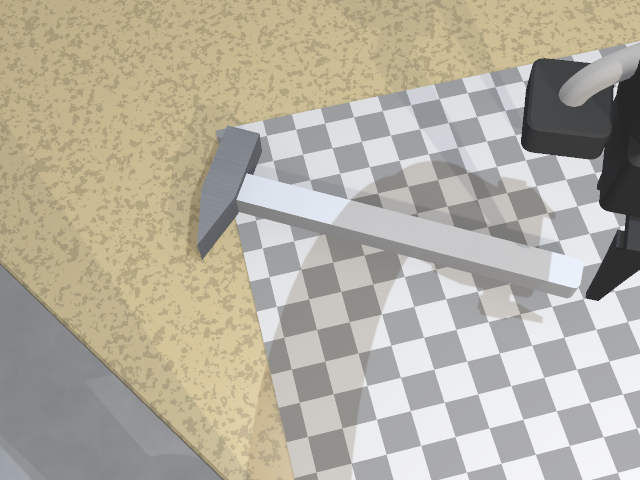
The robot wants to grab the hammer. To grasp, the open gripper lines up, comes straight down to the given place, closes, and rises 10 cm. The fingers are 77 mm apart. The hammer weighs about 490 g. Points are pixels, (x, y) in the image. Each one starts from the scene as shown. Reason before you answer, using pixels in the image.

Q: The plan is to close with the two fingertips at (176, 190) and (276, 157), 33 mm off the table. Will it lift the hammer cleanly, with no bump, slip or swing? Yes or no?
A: Way in: clear.
Between the pads: nothing. They close 7 mm short of it.
Answer: No

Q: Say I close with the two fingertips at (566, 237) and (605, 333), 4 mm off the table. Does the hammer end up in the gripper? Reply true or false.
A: Way in: clear.
The fingers overlap it by 16 mm from their tips.
They only catch its edge, so the first finger pushes it aside.
Answer: false

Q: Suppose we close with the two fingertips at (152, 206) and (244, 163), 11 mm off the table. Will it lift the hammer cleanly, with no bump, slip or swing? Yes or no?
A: Way in: a finger hits the hammer at (240, 150).
Answer: No

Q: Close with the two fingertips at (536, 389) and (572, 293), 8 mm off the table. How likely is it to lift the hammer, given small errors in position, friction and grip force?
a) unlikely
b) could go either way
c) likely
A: Way in: a finger hits the hammer at (571, 285).
Answer: a

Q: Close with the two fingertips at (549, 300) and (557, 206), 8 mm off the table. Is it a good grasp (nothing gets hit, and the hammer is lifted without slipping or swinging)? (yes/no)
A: Way in: clear.
The fingers overlap it by 12 mm from their tips.
Width at the pads: 23 mm
Once gripped, the pads press on it head-on.
Weight: about 490 g
Center of mass: (252, 189), 229 mm horizontally from the middle of where it's gripped
That's more twist than the pads can resist.
Answer: no
